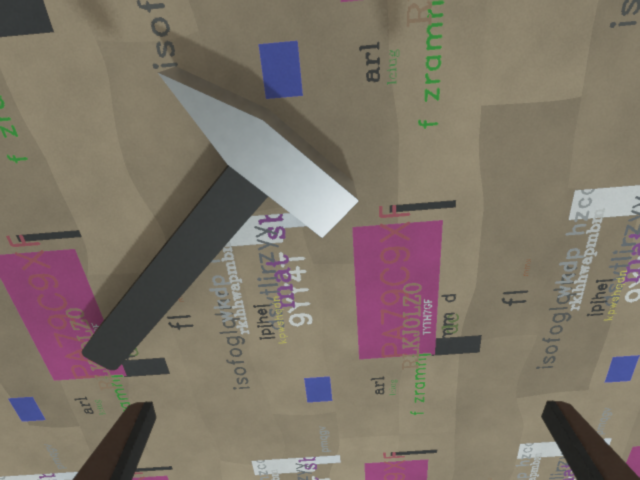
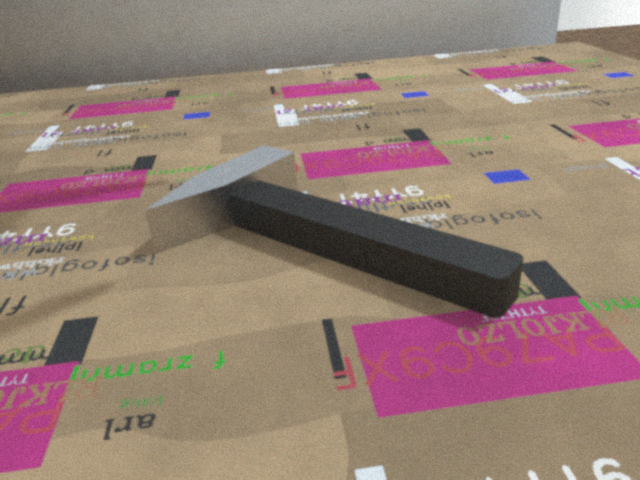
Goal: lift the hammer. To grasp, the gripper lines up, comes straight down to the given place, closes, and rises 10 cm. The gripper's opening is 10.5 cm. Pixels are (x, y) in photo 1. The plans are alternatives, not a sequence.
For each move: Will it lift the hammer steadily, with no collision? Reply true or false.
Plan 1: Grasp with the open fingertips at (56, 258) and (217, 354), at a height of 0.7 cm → false
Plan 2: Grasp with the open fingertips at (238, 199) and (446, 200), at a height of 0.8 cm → false
